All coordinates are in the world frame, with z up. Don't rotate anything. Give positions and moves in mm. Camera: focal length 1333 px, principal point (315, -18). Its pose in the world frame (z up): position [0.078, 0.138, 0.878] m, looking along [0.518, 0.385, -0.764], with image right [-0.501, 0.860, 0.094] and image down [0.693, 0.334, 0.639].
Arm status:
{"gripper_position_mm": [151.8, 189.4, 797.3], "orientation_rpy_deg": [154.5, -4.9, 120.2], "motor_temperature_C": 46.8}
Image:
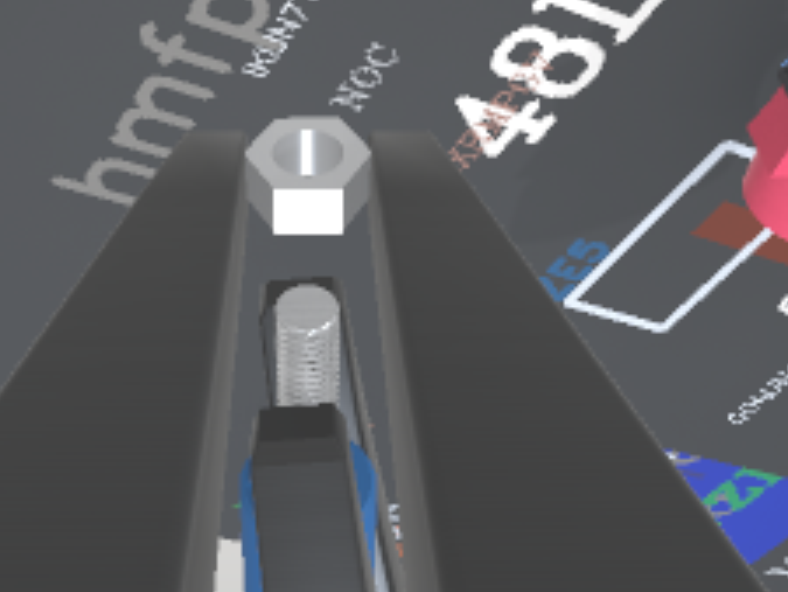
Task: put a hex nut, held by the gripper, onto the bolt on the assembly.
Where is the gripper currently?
[151.8, 189.4, 797.3]
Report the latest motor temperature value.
46.8 C
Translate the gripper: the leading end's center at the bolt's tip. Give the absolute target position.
[160.8, 194.1, 801.4]
